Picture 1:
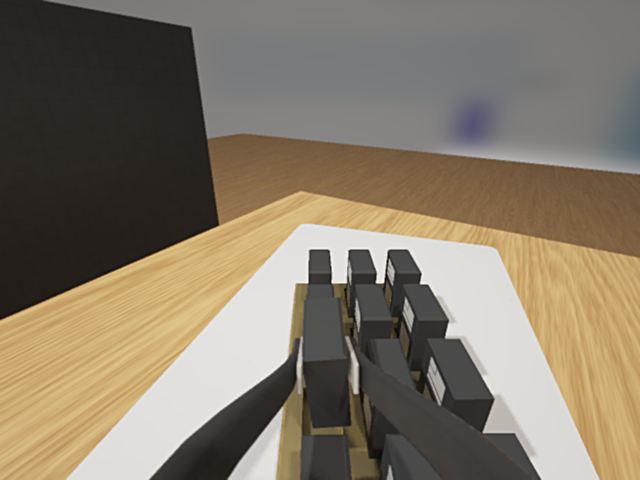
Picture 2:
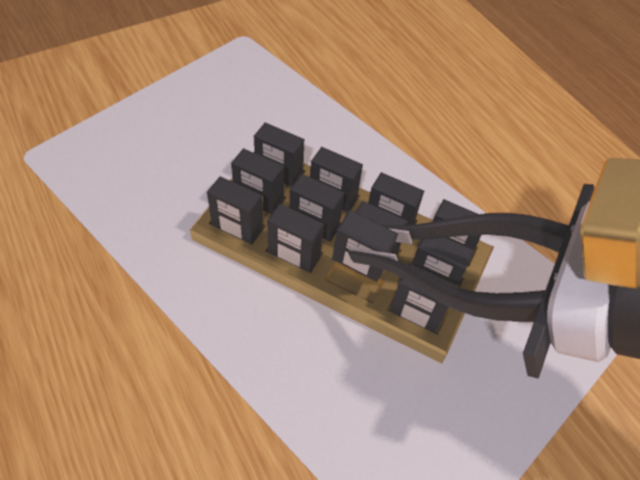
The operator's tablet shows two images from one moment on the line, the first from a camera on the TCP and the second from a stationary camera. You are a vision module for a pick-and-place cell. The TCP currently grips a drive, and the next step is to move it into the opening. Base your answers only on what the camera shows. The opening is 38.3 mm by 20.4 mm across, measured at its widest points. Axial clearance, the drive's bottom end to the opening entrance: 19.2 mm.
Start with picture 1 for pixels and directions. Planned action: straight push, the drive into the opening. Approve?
No. Swing the drive's back end 5.2° right and 3.6° farther from the camera, pivoting on its leading end. Shift the drive 3.9 mm left. Then push it straight in.

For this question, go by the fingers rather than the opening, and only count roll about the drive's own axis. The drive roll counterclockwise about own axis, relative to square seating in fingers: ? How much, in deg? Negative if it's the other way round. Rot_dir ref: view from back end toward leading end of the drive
0.2
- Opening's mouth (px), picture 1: [321, 419]
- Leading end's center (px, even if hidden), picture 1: [330, 393]
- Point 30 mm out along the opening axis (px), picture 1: [322, 377]
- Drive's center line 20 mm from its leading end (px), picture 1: [327, 365]
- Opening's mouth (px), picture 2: [354, 280]
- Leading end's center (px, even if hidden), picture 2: [359, 262]
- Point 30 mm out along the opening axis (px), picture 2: [359, 258]
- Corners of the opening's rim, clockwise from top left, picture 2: [337, 258], [384, 281], [372, 303], [324, 279]
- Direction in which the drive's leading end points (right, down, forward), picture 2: [-0.06, 0.47, 0.88]
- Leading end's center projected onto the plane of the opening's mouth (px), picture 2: [356, 276]
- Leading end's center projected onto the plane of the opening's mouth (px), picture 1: [329, 418]
